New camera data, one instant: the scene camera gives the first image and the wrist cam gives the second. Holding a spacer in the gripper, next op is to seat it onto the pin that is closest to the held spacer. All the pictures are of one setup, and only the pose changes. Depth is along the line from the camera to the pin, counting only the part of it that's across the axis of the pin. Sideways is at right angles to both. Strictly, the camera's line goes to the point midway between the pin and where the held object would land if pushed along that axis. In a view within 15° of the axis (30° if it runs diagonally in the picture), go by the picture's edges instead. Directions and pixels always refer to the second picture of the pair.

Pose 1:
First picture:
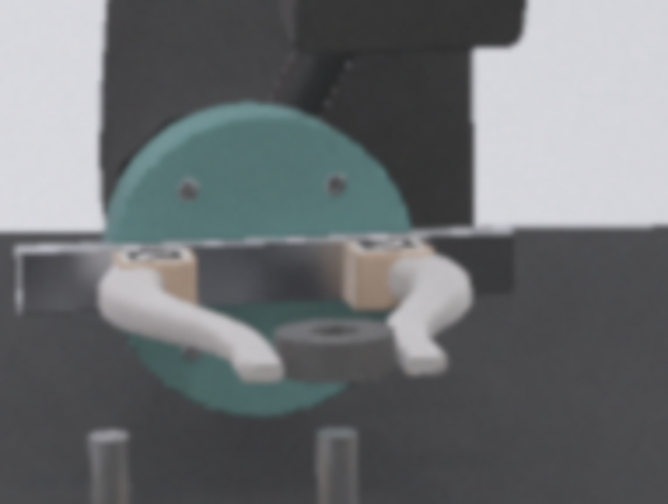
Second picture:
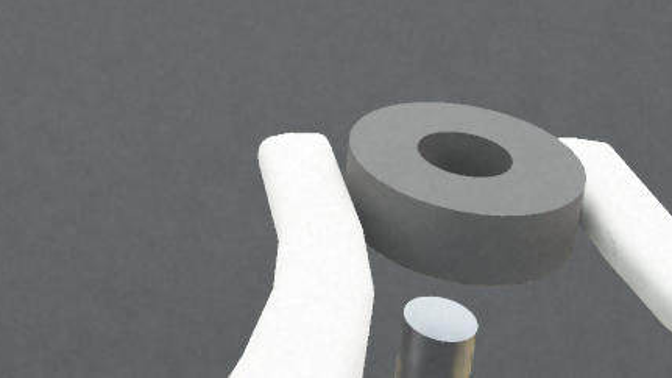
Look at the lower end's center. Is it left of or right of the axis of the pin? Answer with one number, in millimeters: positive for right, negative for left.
-0.1
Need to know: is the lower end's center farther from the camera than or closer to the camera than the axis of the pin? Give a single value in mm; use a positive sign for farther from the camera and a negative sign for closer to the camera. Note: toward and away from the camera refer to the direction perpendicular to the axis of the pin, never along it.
-0.1
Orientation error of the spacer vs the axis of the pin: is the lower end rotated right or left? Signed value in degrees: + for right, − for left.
0

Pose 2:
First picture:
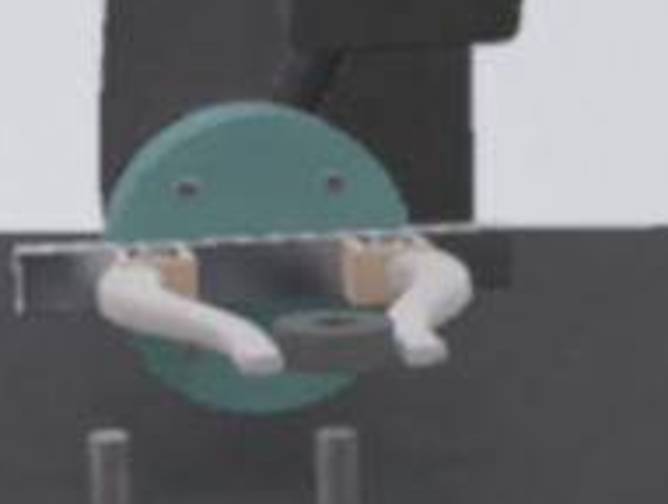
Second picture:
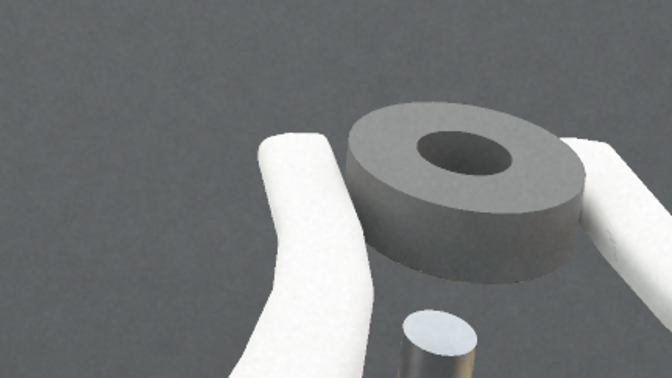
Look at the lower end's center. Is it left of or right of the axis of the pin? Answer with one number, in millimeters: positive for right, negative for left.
0.0
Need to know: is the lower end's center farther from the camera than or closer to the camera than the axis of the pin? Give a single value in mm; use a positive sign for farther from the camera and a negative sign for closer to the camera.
0.0
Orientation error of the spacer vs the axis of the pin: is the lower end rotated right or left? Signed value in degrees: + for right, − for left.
0
